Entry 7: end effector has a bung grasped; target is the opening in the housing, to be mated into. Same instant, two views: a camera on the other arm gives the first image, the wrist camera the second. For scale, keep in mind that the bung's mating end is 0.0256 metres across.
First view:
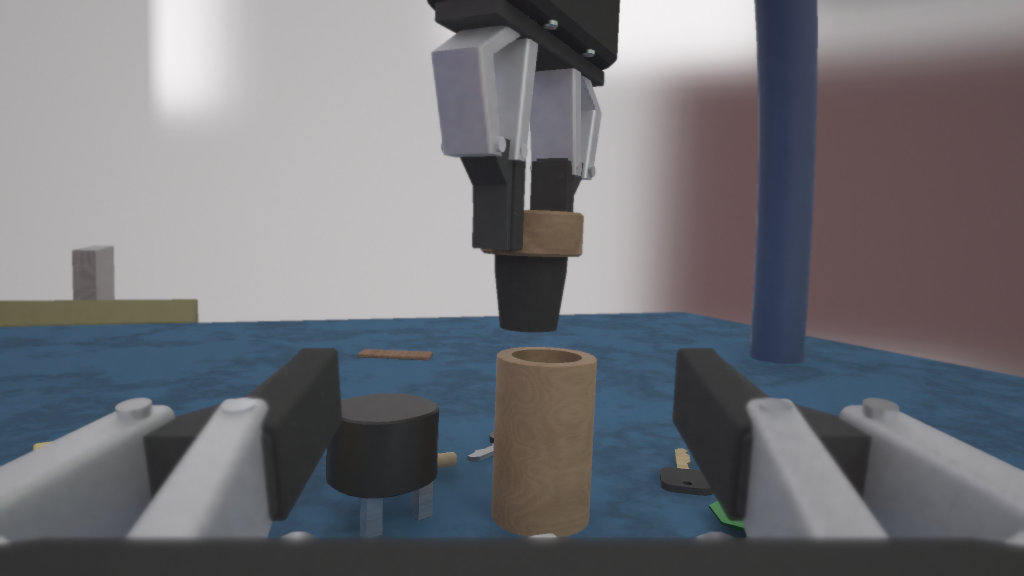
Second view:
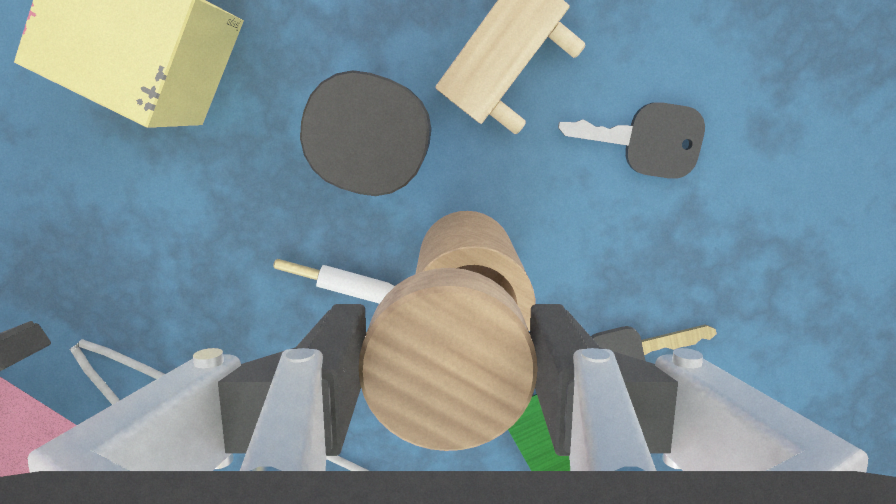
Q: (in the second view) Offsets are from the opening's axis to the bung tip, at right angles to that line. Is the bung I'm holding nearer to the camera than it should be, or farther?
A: It's nearer than it should be.

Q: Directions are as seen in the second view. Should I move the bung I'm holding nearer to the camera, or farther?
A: I should move it farther.

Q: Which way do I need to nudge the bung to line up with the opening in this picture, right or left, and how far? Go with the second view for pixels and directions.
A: Right, 7 mm

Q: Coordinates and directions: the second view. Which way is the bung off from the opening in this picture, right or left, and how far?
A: Left, 7 mm
